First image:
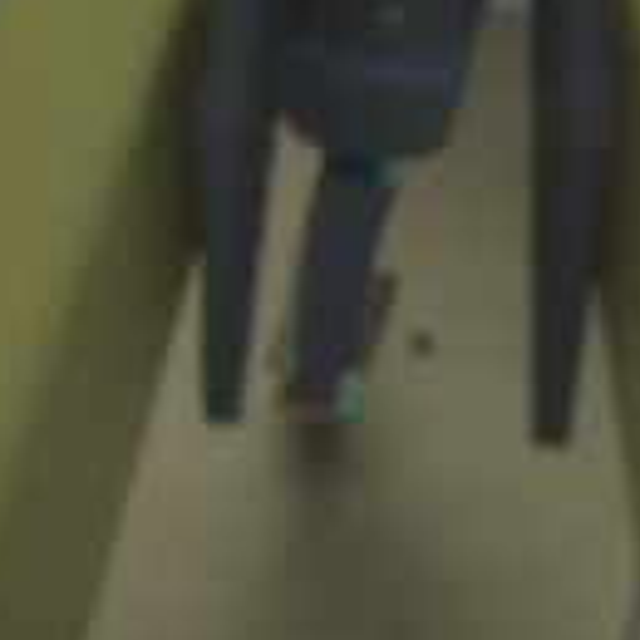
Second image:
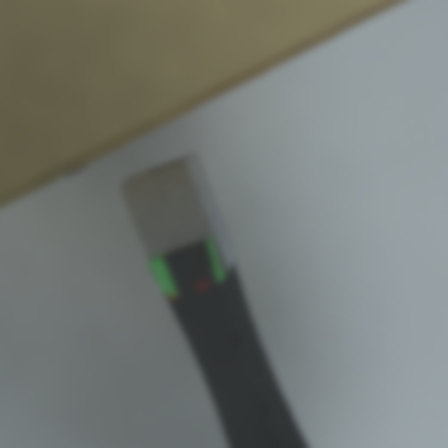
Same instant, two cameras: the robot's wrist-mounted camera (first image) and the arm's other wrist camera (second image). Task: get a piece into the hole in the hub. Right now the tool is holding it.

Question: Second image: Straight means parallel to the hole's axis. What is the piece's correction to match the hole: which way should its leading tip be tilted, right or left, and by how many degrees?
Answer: Left, 7 degrees
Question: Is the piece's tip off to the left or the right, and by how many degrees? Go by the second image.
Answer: The right, 7°
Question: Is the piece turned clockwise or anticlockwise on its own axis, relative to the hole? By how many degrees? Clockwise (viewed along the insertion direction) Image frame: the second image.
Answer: anticlockwise, 13°
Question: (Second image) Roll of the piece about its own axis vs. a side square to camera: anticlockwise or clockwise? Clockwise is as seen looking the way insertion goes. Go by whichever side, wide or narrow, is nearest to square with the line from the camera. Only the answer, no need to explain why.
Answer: anticlockwise
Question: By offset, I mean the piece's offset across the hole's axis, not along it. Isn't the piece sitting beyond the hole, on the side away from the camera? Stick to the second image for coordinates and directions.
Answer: No
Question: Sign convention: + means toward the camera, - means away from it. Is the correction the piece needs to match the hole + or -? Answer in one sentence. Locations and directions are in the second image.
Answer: The correction is -.
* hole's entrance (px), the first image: (333, 321)
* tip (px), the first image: (318, 364)
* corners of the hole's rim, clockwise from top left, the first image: (309, 258), (395, 280), (358, 388), (268, 363)
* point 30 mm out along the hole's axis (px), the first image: (335, 24)
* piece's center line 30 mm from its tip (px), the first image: (373, 67)
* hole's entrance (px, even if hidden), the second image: (145, 133)
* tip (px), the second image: (159, 167)
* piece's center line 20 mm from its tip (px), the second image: (247, 394)
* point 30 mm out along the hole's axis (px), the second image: (307, 440)
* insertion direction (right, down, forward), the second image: [-0.45, -0.88, -0.17]
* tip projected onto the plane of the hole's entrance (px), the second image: (142, 135)
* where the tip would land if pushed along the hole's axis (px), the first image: (318, 390)
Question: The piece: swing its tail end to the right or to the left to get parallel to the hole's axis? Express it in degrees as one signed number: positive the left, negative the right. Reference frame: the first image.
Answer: 6
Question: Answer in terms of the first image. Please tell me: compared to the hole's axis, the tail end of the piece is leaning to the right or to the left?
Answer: right
